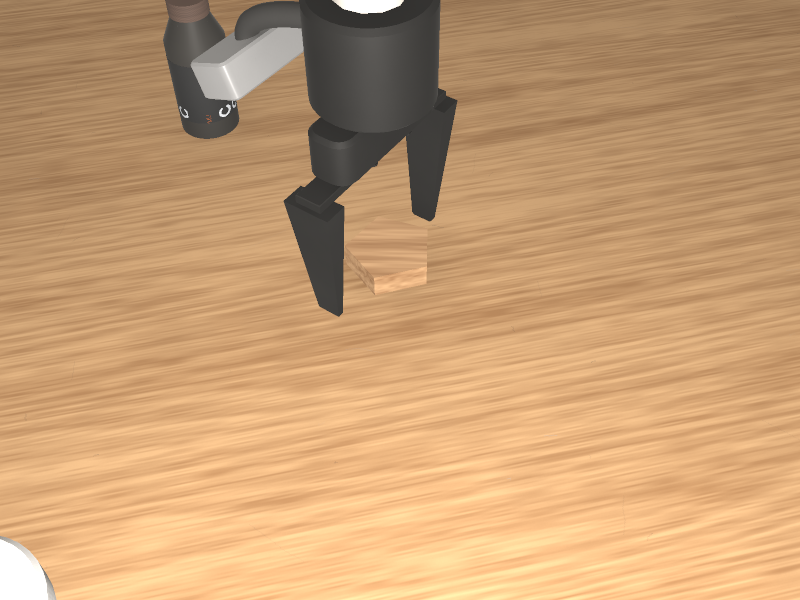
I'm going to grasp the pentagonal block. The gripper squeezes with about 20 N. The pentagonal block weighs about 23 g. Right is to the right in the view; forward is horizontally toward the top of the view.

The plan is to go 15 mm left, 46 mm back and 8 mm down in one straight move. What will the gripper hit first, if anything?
The pentagonal block
